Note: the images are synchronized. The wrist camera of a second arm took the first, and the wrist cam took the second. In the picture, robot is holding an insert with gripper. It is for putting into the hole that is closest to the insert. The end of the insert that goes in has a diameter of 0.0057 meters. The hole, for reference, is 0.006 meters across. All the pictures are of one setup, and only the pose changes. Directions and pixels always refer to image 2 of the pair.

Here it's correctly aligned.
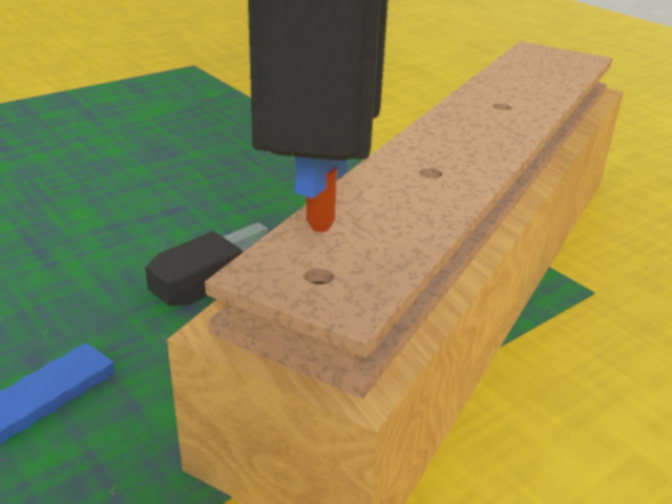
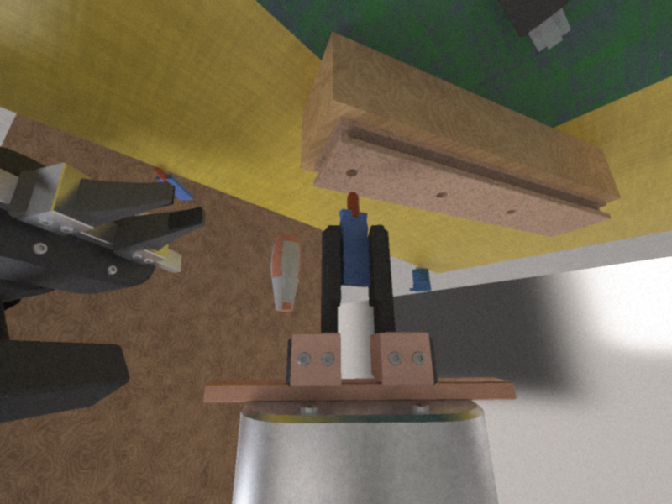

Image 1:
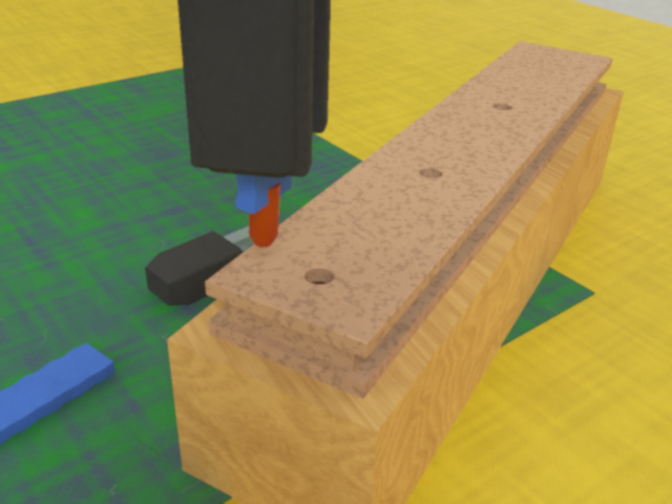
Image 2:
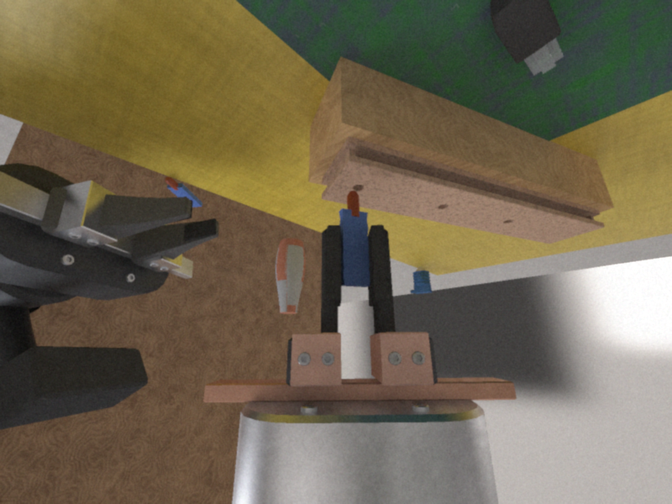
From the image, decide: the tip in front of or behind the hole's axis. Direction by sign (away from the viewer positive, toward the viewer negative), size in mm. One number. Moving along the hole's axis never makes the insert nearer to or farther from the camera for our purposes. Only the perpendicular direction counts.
-11
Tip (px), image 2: [352, 192]
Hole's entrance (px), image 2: [358, 188]
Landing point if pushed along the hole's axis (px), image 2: [352, 176]
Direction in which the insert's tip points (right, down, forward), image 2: [-0.01, -0.96, 0.27]

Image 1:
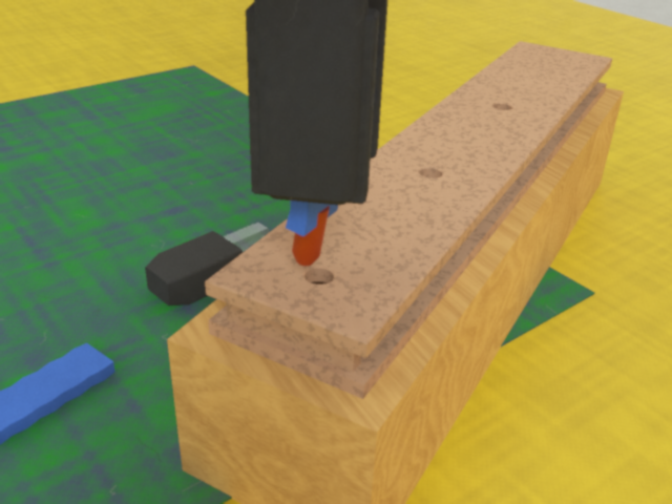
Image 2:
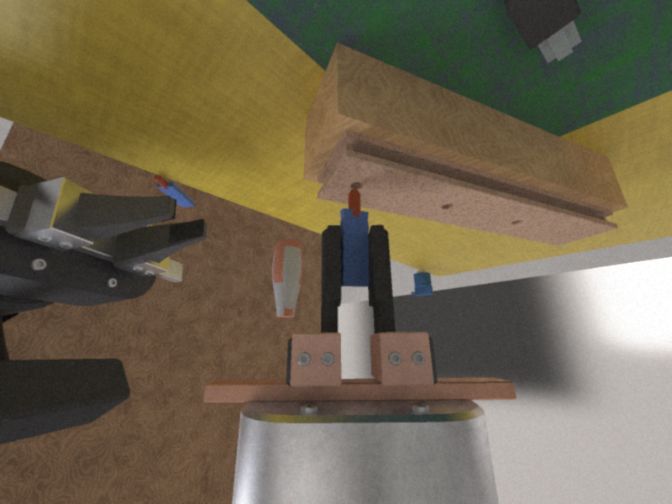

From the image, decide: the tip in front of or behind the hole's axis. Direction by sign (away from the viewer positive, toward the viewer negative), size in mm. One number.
-3
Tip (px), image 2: [354, 190]
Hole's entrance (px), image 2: [356, 186]
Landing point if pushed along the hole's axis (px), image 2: [354, 183]
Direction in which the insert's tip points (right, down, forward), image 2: [0.01, -0.98, 0.18]
